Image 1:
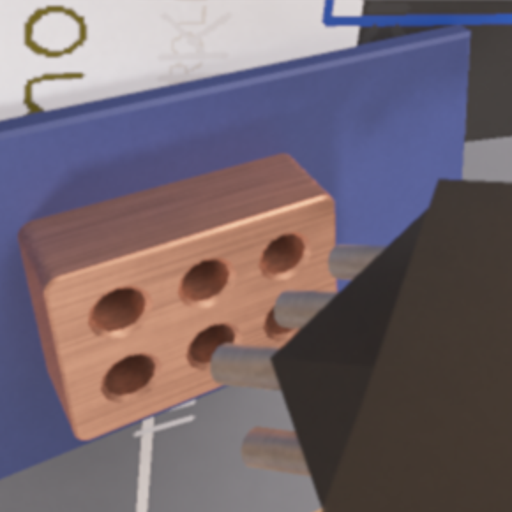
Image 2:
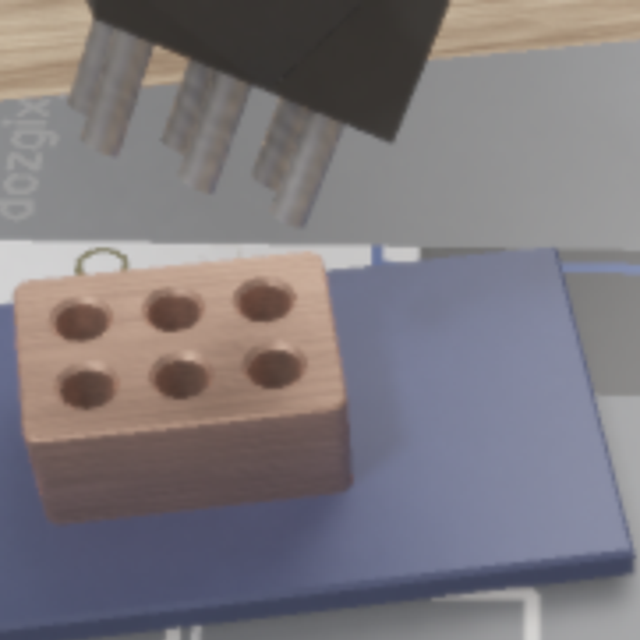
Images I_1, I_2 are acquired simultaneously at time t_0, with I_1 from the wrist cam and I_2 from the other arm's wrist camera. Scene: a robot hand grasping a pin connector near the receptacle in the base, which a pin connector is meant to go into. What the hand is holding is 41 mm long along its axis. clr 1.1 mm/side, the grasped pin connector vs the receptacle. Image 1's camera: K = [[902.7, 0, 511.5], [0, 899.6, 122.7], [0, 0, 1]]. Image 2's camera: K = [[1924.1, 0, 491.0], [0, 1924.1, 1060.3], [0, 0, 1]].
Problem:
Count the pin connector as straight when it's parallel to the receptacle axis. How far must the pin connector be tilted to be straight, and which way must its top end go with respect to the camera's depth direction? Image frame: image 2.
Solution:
20 degrees, top end toward the camera
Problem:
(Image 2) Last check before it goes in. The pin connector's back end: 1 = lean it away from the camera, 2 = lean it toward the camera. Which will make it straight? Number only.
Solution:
2
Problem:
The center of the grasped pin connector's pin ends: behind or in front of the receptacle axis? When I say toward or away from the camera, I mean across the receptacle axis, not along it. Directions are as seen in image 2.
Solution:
behind
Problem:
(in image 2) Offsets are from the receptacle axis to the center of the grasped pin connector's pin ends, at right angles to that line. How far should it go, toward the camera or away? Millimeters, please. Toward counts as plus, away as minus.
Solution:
+6.9 mm
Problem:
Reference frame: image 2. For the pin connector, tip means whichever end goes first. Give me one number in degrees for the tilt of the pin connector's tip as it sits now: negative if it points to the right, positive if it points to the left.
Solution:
+29°
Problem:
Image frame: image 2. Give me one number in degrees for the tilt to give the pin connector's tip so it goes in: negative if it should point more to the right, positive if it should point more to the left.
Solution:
-29°
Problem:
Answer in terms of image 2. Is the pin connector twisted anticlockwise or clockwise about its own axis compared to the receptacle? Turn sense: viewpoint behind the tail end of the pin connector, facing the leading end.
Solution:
anticlockwise
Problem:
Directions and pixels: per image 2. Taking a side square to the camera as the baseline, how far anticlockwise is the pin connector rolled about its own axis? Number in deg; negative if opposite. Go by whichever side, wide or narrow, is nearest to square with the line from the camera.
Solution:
16
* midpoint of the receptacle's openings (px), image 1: (211, 315)
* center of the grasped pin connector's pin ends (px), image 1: (299, 347)
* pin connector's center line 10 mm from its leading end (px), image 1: (362, 352)
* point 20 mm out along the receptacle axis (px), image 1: (268, 400)
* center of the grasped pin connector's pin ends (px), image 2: (187, 165)
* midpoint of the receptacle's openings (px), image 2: (177, 341)
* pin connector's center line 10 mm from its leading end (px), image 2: (215, 83)
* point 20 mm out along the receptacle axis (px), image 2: (154, 210)
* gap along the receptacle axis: 20.3 mm
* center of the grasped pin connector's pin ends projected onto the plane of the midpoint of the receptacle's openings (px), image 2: (207, 299)
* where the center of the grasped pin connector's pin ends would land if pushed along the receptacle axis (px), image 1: (237, 267)
